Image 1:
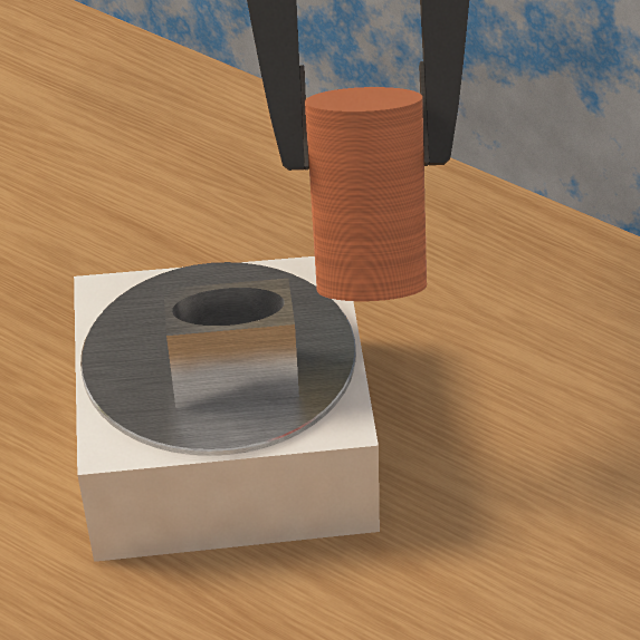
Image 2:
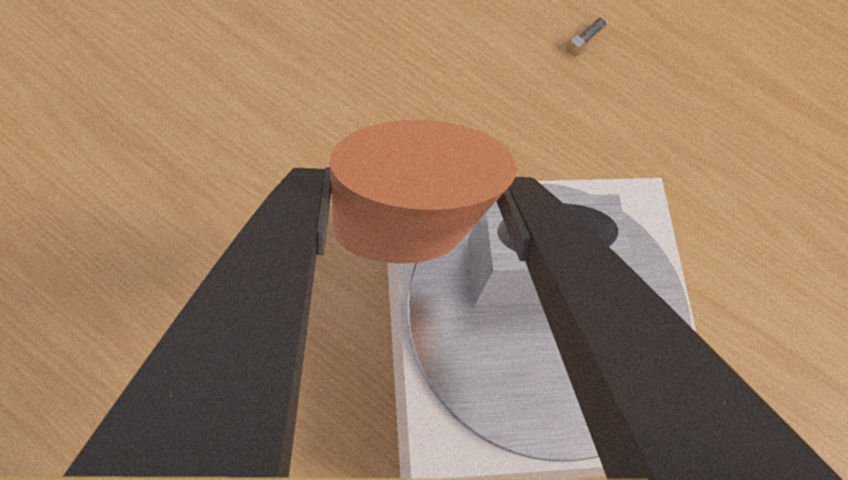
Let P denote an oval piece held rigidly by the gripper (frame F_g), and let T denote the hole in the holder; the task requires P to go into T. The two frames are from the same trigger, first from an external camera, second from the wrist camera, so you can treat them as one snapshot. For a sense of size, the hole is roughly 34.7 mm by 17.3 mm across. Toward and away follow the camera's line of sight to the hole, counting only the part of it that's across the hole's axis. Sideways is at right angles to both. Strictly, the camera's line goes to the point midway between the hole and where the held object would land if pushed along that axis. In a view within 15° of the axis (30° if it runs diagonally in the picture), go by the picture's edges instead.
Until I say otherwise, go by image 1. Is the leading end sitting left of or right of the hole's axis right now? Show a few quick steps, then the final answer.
Leading end at (372, 287), hole at (228, 306)
Gap along the axis ≈ 2.8 mm
Pushed straight in, it lands at (372, 294)
Its miss has a component of 144.0 px right
Scale that way ≈ 3.22 px/mm
Offset = 144.0 / 3.22 = 44.7 mm
Final answer: Right
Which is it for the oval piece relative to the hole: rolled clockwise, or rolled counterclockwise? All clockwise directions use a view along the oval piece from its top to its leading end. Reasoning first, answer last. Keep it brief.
Across its leading end, its midline runs from (317, 290) to (425, 284)
Matched to the hole, that would run from (318, 292) to (425, 282)
So it's rolled about 4° clockwise
Final answer: Clockwise
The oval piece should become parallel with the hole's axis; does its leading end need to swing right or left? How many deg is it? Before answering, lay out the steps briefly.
Leading end at (372, 287)
50 mm back along its center line: (365, 141)
If it were straight, that would be at (369, 160)
The difference has a component of 2.0 px left
At about 3.39 px/mm, that's 2.0 / 3.39 = 0.6 mm
Its top leans asin(0.6 / 50) = 1° that way, so its leading end points right
Final answer: Left, 1°
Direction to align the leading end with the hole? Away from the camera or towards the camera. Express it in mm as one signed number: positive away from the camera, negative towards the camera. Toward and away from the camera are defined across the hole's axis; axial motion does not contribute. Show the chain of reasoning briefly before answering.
Image 1: leading end at (372, 287), hole at (228, 306)
Image 2: leading end at (397, 231), hole at (558, 231)
Let g be the gap along the axis, d the offset away from image 1's camera, and s the offset to the right in image 1
s ≈ 44.8 mm
In image 1 it looks 2.2 mm out along the axis: 0.74 g + 0.67 d - 0.04 s = 2.2
In image 2 it looks -23.4 mm out along the axis: 0.47 g - 0.72 d - 0.51 s = -23.4
Solving: g = 3.0 mm, d = 2.7 mm
Final answer: -2.7
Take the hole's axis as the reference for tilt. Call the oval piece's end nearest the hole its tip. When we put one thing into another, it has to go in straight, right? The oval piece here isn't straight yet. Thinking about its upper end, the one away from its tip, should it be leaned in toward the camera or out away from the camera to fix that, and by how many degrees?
In toward the camera, 12 degrees.
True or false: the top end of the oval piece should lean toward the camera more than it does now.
True
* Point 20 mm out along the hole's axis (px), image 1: (223, 257)
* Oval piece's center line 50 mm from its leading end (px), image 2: (416, 183)
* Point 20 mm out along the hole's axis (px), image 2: (579, 199)
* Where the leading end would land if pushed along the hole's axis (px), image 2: (397, 236)
